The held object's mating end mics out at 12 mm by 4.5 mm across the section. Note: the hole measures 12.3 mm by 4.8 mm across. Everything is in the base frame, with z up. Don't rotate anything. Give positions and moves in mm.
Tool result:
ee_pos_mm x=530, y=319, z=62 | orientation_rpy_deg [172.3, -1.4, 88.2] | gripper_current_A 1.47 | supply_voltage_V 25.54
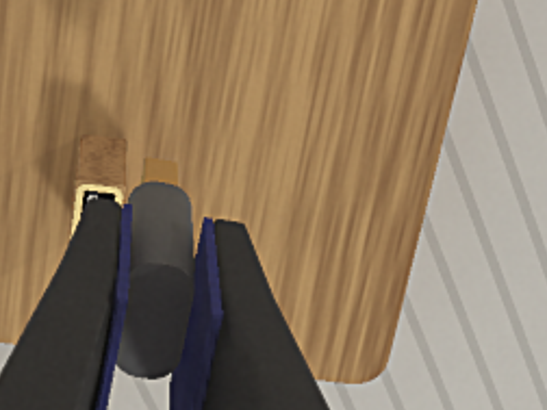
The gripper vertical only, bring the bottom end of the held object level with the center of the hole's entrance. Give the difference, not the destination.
x=0, y=0, z=-13
